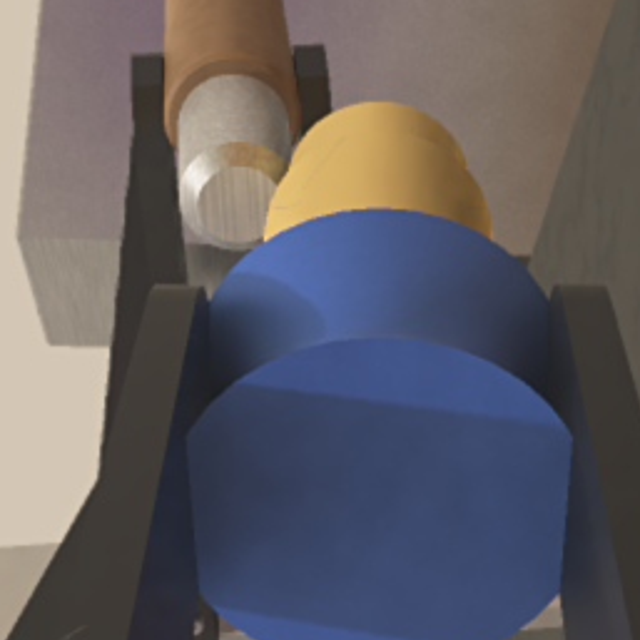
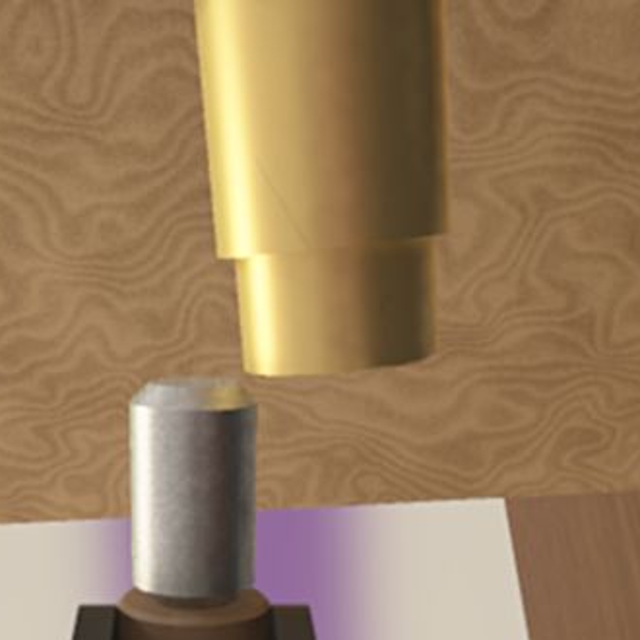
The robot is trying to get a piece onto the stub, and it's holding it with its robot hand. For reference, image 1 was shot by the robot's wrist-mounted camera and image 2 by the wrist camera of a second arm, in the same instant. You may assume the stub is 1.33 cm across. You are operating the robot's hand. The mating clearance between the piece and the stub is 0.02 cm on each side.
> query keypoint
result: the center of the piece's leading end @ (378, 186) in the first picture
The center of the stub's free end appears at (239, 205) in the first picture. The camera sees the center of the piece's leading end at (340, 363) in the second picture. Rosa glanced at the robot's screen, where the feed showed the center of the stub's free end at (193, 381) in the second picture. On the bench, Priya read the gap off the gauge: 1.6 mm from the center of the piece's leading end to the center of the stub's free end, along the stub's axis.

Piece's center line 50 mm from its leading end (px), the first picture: (379, 450)
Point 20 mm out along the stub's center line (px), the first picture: (246, 295)
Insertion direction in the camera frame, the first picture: [-0.10, -0.58, 0.81]
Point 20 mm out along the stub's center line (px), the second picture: (193, 171)
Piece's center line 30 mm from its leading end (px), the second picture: (321, 41)
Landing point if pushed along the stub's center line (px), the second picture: (340, 379)
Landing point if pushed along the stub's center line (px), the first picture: (377, 179)

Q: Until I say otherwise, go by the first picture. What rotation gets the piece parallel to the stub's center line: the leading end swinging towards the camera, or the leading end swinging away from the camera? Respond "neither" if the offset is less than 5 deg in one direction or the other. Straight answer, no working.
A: neither

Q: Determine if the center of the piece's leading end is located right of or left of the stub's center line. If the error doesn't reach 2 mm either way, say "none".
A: Right

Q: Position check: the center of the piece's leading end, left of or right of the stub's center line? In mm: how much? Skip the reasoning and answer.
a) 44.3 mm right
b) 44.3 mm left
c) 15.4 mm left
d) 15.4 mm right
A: d

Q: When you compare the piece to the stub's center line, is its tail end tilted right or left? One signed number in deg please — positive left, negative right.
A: 6.0

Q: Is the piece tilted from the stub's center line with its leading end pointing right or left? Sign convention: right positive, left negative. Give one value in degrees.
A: 6.0

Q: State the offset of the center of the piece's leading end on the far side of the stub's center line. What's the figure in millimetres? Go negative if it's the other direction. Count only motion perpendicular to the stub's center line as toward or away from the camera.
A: -0.5
